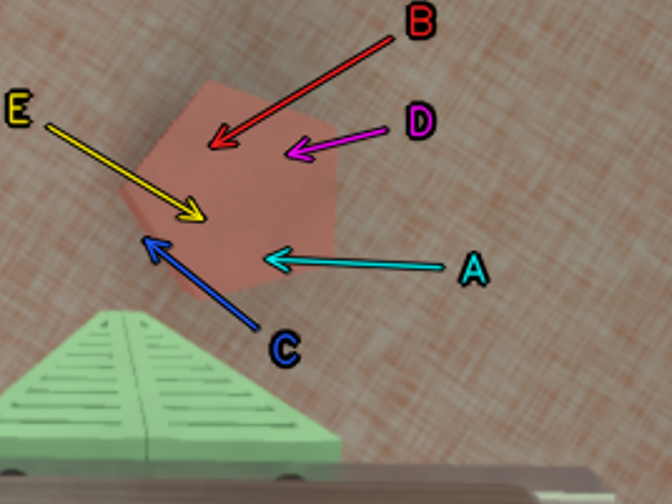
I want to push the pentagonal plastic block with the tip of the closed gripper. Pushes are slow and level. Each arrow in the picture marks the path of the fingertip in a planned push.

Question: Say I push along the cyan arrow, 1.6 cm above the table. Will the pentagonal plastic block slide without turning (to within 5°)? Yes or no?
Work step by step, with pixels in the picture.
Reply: The push goes from [441, 267] to [268, 259].
In the picture, it goes mostly left.
The center of mass is at [228, 193].
The push's line passes below the center of mass.
Pushing left, below the center of mass, turns it clockwise.
Answer: No
